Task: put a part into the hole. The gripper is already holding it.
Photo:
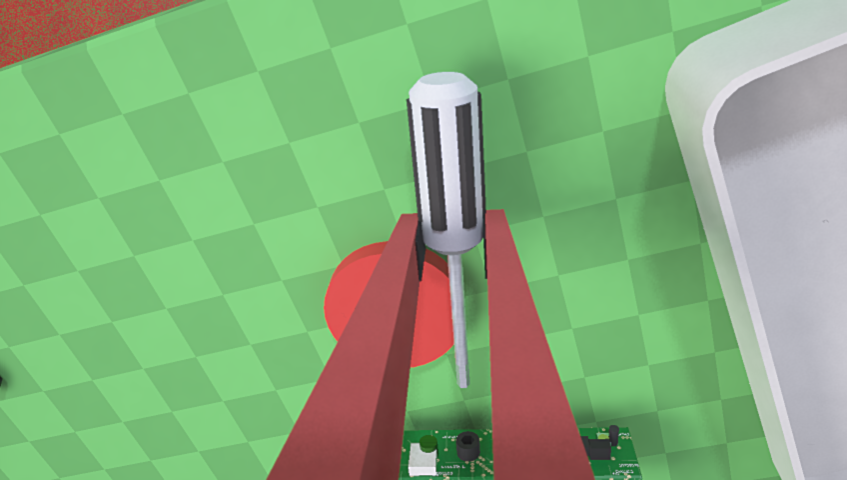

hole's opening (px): (467, 440)
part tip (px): (463, 384)
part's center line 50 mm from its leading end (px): (454, 259)
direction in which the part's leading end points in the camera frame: [0.08, 0.87, 0.49]
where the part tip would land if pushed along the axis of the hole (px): (467, 439)
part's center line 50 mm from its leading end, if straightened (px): (454, 259)
